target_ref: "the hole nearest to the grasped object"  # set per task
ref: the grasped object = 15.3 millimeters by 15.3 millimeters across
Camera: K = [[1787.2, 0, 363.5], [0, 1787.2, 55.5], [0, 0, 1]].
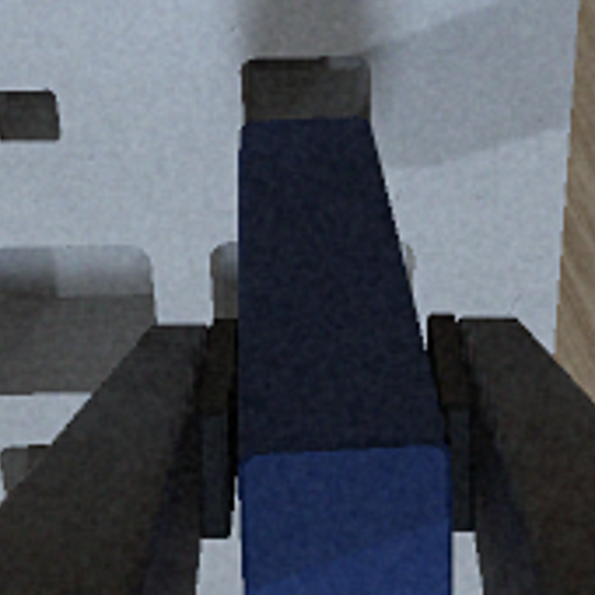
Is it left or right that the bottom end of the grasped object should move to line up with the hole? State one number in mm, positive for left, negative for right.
0.0
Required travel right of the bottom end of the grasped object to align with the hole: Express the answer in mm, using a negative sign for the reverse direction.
0.0
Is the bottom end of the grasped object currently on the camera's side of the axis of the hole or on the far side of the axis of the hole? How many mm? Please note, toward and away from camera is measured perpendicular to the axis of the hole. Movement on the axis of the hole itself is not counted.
0.1 mm to the far side
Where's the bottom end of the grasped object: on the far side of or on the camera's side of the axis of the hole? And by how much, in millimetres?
0.1 mm to the far side
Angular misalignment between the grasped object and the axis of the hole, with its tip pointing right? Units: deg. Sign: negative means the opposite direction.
-2
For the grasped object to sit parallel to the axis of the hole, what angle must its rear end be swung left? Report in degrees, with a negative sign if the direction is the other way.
2
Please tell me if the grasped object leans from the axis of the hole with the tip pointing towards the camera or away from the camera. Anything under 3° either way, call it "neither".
away
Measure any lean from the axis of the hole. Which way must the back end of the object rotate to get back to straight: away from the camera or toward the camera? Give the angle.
Away from the camera, 20°
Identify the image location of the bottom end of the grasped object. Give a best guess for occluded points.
(307, 180)
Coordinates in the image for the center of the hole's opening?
(306, 109)
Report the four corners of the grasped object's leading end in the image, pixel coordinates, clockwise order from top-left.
(242, 123), (367, 118), (370, 236), (247, 241)
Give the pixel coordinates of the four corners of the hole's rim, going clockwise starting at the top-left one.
(239, 58), (370, 55), (371, 158), (245, 161)
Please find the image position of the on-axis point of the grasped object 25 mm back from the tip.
(315, 258)
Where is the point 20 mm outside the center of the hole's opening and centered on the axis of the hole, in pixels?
(307, 215)
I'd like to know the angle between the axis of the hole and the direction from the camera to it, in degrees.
37
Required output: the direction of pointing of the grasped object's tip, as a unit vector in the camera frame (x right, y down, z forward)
[-0.07, -0.25, 0.97]
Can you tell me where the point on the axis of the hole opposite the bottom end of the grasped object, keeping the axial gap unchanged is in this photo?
(307, 180)
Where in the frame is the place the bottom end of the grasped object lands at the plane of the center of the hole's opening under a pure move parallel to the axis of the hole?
(306, 110)
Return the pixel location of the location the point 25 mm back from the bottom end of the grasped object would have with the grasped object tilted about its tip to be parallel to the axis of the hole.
(308, 331)
